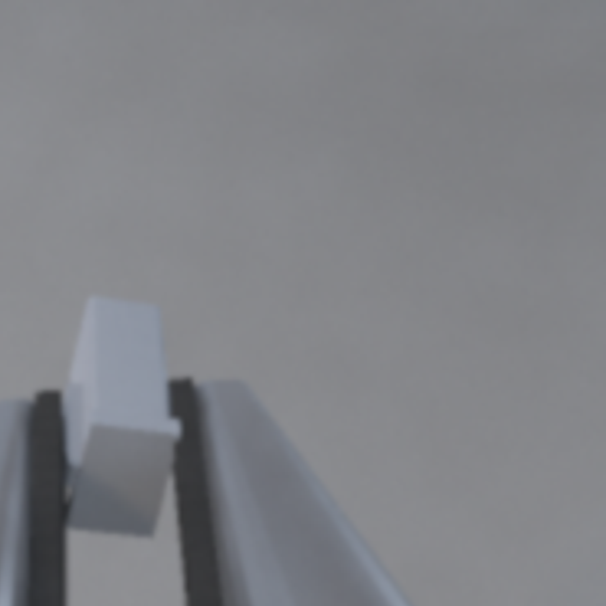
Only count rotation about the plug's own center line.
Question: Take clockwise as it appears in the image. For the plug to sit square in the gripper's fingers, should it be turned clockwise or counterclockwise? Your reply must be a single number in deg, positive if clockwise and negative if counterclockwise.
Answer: -15
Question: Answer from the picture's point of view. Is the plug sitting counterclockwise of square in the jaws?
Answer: No
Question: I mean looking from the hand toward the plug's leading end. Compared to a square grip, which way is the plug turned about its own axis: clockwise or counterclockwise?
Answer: Clockwise
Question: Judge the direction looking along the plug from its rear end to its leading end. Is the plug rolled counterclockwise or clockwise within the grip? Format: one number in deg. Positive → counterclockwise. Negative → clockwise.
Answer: -15
